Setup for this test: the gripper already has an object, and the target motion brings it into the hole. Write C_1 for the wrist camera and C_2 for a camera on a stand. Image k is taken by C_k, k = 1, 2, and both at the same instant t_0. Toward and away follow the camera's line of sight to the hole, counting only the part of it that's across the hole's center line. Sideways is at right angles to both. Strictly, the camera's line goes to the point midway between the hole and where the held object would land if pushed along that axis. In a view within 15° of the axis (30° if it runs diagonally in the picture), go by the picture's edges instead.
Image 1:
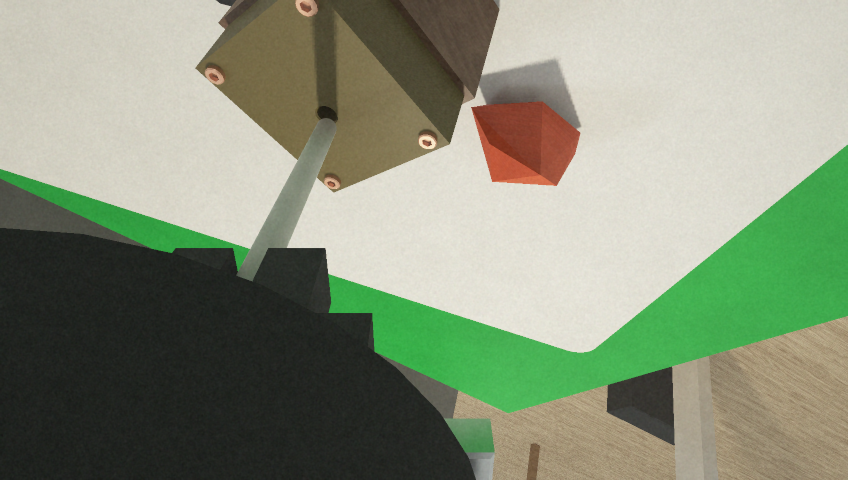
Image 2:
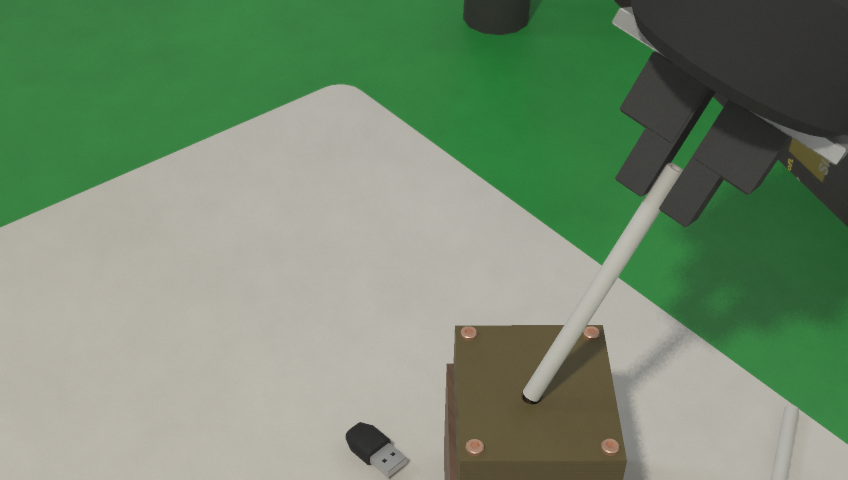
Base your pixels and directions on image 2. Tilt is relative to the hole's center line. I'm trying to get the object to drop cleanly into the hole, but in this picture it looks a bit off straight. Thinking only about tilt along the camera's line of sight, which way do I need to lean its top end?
Toward the camera

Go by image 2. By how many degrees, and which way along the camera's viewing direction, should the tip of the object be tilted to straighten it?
15.5° away from the camera

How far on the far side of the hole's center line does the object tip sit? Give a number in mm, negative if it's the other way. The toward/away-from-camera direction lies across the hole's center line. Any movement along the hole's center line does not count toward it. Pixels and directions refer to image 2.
-2.6

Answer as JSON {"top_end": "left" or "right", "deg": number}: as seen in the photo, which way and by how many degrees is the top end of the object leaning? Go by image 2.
{"top_end": "right", "deg": 22.3}

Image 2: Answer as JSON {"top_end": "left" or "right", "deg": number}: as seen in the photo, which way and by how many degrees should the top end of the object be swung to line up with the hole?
{"top_end": "left", "deg": 22.3}

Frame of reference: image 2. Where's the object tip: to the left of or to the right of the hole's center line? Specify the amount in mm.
0.4 mm left
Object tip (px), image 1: (326, 127)
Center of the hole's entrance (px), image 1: (326, 115)
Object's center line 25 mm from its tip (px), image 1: (314, 153)
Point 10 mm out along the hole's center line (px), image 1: (316, 134)
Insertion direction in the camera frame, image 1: [0.23, -0.79, 0.58]
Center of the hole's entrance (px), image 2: (531, 396)
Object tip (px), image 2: (531, 395)
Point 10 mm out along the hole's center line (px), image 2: (533, 378)
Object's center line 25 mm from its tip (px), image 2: (562, 346)
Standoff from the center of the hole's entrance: 3.5 mm
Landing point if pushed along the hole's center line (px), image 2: (530, 401)
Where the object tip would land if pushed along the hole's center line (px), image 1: (329, 121)
